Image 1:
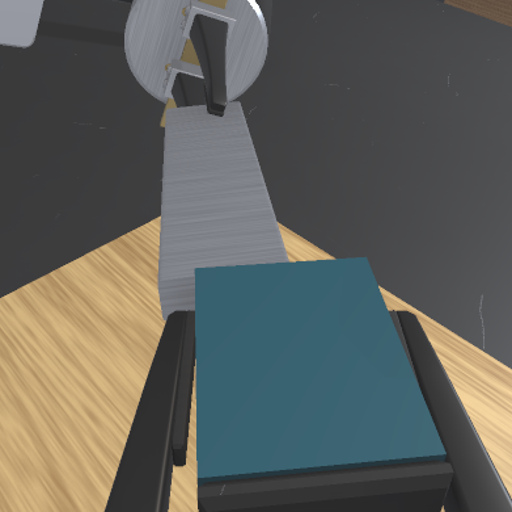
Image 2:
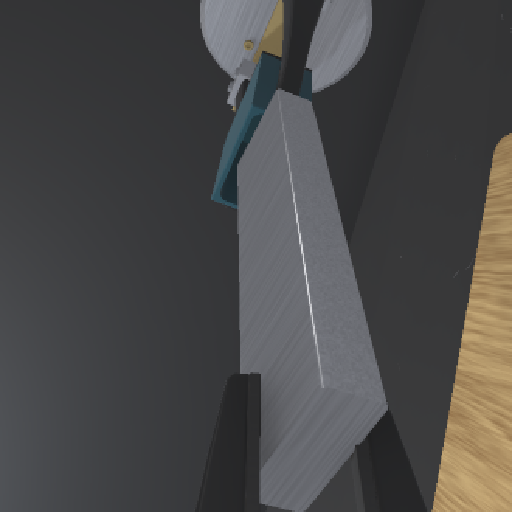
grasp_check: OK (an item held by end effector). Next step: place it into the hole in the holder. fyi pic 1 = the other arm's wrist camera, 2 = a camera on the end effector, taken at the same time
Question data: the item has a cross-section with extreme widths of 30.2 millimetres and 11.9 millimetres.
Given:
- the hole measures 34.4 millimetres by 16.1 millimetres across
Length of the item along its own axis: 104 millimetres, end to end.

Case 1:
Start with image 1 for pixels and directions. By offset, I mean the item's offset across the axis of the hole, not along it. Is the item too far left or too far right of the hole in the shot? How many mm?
Left, 12.0 mm
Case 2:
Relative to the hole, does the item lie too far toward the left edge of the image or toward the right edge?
It lies too far toward the left edge.
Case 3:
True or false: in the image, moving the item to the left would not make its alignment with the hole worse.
False
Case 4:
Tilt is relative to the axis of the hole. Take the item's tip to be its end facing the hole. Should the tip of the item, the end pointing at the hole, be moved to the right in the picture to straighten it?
No
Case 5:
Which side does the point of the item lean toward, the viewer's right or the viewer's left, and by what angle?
The viewer's right, 2°
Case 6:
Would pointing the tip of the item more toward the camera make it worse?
Yes
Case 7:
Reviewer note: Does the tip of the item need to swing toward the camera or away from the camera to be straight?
The tip needs to swing 6° away from the camera.
